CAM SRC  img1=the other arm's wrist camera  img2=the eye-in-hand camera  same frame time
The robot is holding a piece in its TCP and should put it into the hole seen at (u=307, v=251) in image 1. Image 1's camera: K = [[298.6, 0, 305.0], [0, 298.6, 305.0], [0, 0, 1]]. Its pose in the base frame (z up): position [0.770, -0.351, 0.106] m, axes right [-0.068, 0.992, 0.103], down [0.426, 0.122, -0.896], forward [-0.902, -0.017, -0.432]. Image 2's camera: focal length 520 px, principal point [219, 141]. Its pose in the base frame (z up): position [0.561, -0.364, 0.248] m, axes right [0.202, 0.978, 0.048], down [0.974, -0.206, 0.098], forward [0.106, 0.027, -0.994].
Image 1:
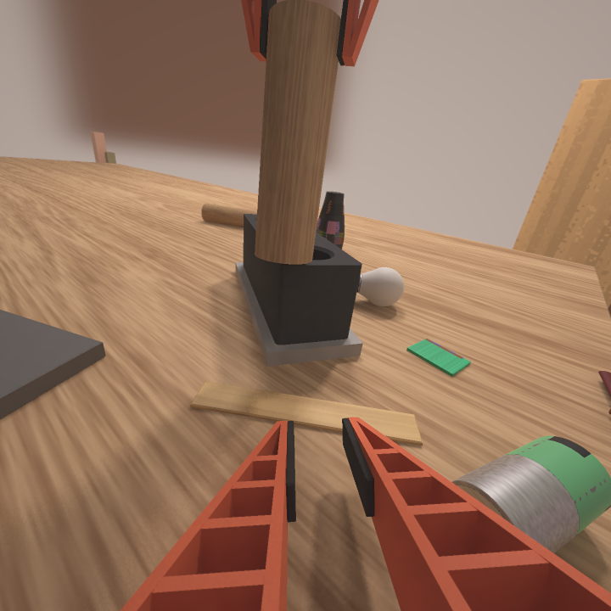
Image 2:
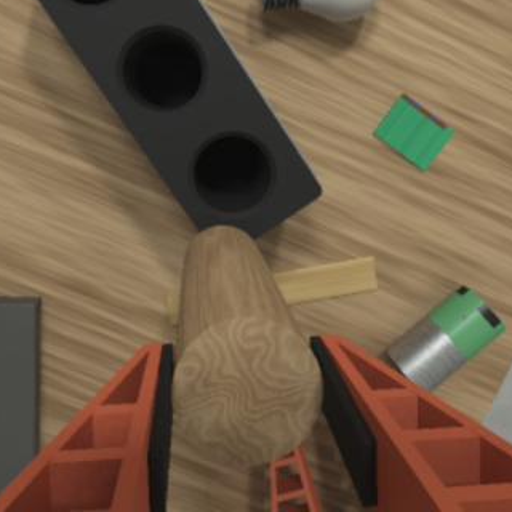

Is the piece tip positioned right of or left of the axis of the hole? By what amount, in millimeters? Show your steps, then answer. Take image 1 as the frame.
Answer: Tip at [283, 256], hole at [307, 251]
Gap along the axis ≈ 4.4 mm
Pushed straight in, it lands at [283, 265]
Its miss has a component of 22.7 px left
Scale that way ≈ 1.81 px/mm
Offset = 22.7 / 1.81 = 12.5 mm
Final answer: 12.5 mm left
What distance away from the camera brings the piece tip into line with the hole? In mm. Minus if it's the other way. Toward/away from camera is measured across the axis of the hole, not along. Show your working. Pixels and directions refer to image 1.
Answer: Tip at [283, 256], hole at [307, 251]
Gap along the axis ≈ 4.4 mm
Pushed straight in, it lands at [283, 265]
Its miss has a component of 15.7 px closer to the camera
Scale that way ≈ 0.52 px/mm
Offset = 15.7 / 0.52 = 30.2 mm
Final answer: 30.2
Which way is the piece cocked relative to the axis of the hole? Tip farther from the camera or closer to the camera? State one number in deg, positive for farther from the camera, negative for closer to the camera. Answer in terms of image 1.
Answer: -4
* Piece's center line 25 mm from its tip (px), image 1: [288, 204]
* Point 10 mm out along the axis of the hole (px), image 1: [309, 234]
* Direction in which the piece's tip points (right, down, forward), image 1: [-0.12, 0.92, 0.37]
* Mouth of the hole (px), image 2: [232, 175]
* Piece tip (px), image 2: [222, 264]
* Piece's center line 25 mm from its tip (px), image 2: [226, 284]
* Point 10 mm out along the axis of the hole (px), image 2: [234, 180]
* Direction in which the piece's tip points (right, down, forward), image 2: [-0.05, -0.02, 1.00]
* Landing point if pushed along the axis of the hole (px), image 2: [221, 260]
